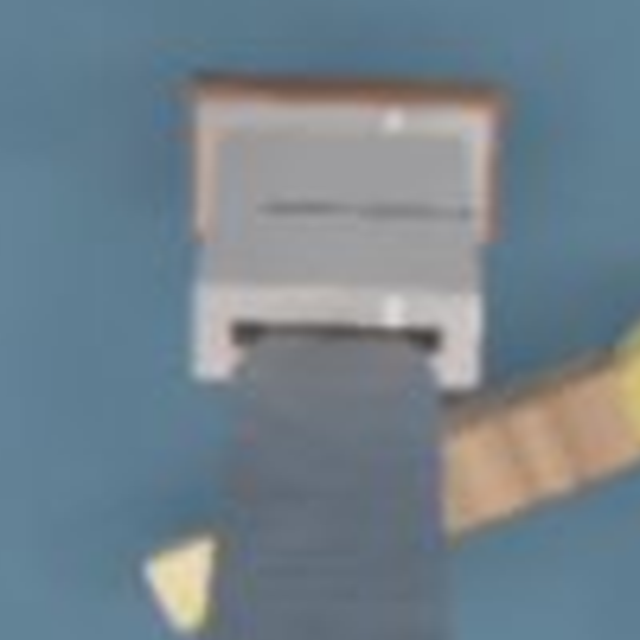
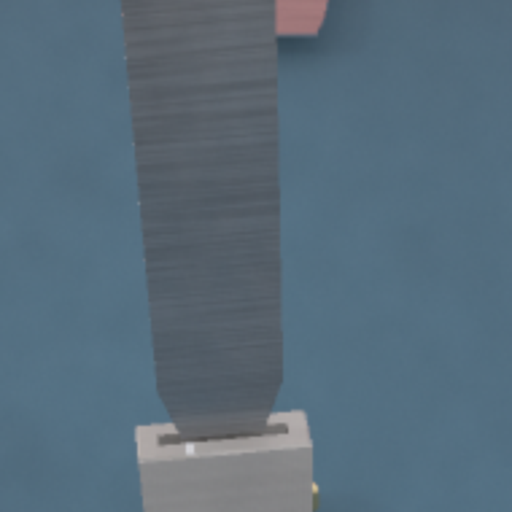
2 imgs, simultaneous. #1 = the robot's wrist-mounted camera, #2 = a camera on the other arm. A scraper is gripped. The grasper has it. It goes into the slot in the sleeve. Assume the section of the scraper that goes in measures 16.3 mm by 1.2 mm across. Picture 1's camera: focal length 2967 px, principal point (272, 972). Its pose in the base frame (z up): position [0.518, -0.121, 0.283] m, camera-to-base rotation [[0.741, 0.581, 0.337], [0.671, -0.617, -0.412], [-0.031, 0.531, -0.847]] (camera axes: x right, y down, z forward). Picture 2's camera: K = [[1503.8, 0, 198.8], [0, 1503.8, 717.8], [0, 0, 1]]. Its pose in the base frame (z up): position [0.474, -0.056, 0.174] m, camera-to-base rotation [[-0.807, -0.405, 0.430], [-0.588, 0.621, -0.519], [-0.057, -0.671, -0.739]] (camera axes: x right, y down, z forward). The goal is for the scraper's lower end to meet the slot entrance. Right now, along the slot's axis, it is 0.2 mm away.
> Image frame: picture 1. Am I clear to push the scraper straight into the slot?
Yes. It's lined up and straight, so slide it straight in.

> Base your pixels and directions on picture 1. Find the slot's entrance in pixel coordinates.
(336, 338)

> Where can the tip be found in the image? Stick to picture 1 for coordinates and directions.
(336, 338)

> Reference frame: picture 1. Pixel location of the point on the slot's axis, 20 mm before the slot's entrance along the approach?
(333, 430)

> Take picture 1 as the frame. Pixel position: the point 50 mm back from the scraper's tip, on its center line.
(326, 600)

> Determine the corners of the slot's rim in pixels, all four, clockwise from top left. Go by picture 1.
(229, 320), (444, 327), (443, 355), (228, 348)

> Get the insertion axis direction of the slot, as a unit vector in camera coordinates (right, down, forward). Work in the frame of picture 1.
[0.03, -0.53, 0.85]

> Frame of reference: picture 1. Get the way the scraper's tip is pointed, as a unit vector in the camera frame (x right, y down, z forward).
[0.03, -0.53, 0.85]

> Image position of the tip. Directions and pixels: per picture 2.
(222, 433)

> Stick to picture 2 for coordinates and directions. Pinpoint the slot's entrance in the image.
(222, 434)

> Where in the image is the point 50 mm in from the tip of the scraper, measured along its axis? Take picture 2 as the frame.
(201, 59)

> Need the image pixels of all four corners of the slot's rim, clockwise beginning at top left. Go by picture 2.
(156, 435), (286, 422), (288, 433), (157, 446)

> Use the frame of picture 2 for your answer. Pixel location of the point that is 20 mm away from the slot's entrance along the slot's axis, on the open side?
(215, 302)

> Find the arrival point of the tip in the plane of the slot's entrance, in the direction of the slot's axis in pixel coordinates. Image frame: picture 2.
(222, 434)

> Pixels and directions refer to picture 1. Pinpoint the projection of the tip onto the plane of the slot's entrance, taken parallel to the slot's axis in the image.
(336, 338)

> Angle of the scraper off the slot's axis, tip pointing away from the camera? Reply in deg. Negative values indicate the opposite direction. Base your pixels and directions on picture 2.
0
